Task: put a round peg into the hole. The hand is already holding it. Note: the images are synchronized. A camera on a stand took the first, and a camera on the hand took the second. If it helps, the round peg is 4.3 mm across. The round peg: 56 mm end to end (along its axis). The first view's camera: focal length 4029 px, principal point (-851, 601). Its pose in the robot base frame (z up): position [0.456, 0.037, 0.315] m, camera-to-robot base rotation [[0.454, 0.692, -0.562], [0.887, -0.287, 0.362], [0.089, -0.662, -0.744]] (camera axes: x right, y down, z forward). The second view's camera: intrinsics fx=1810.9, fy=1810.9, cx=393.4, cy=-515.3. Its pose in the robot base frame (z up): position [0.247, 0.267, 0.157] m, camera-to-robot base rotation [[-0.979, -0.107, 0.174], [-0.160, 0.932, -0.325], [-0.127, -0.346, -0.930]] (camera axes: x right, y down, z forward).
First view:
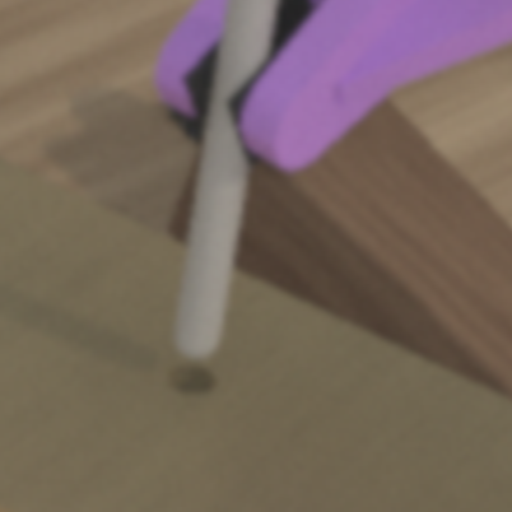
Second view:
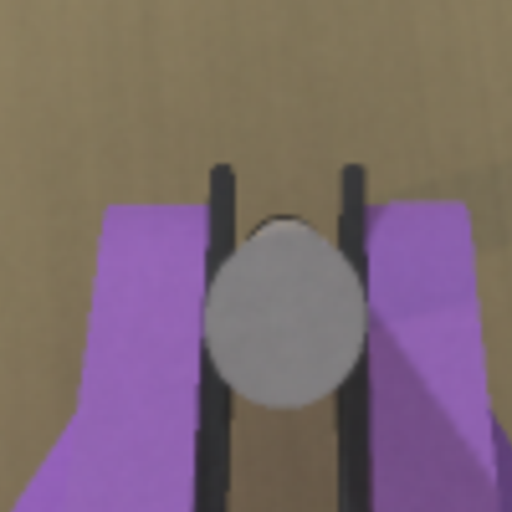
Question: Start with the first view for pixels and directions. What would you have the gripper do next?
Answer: It's lined up and straight, so push it straight in.
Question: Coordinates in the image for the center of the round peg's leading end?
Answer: (193, 353)
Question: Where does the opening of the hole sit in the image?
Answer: (191, 379)
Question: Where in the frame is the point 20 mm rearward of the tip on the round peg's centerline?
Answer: (221, 183)
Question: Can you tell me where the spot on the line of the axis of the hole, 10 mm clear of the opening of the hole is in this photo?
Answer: (204, 296)
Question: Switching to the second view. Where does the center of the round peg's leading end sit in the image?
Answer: (286, 261)
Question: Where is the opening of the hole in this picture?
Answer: (283, 259)
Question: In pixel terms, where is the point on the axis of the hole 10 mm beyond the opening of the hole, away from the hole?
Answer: (282, 264)
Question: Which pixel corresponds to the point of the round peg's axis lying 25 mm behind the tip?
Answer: (286, 276)
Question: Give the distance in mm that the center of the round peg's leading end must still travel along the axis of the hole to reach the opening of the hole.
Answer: 3 mm
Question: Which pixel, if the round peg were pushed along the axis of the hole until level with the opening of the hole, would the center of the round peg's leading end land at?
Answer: (286, 259)
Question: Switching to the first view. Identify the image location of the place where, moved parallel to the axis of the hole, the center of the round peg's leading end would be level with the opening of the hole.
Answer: (189, 378)
